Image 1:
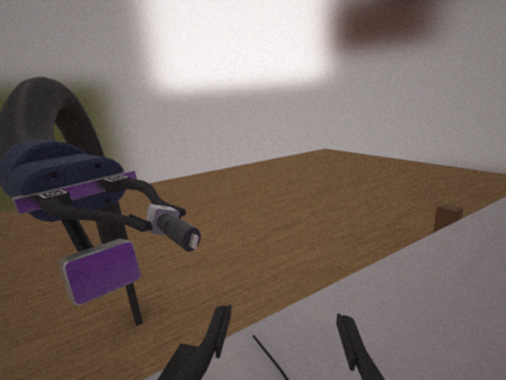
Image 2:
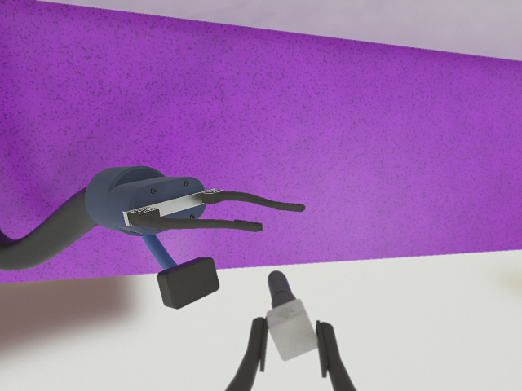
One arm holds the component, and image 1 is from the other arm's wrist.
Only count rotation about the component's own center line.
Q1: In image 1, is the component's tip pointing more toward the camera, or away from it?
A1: toward

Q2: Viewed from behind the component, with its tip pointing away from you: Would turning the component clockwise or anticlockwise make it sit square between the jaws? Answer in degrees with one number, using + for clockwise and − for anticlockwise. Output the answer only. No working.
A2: 24

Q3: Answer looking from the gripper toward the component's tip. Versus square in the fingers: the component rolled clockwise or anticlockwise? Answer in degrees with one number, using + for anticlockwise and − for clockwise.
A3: 24

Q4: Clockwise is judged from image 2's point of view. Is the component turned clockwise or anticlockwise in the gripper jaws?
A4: anticlockwise

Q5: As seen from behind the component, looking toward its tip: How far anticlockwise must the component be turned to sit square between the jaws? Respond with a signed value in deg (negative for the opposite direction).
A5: -24
